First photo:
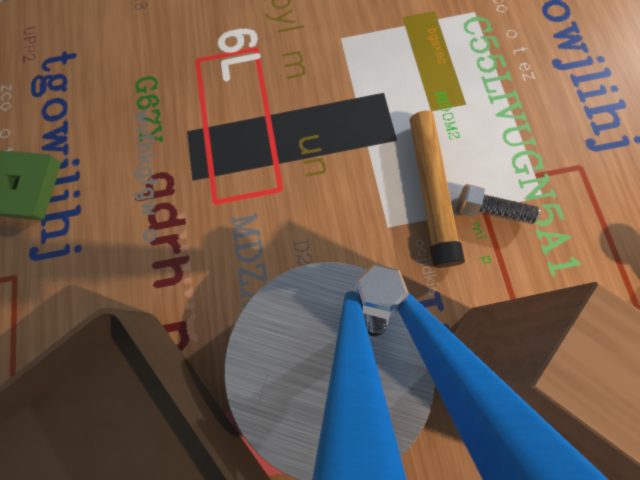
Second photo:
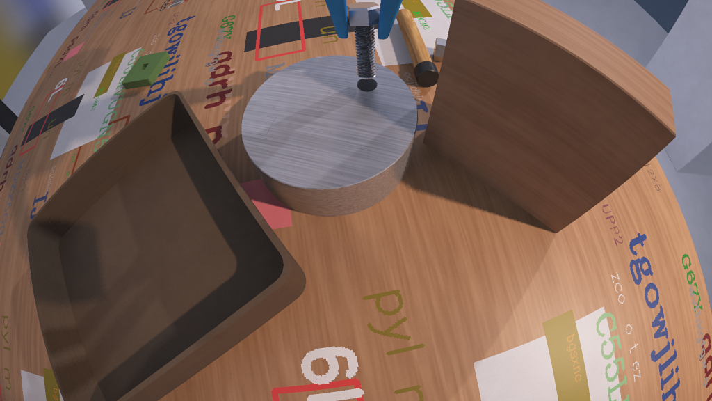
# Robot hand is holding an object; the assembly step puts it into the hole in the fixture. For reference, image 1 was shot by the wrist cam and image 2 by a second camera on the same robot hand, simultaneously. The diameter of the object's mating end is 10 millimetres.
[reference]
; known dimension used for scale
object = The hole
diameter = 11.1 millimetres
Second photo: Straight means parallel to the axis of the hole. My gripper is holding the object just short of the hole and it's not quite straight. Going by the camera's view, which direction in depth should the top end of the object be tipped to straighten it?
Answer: Toward the camera
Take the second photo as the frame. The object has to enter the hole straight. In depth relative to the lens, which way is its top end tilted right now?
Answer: Away from the lens
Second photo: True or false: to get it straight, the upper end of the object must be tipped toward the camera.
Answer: True
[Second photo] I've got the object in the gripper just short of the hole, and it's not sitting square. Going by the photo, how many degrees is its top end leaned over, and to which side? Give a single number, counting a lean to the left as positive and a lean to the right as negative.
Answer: 2.5°
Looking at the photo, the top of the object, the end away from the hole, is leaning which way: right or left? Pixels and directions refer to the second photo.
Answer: left
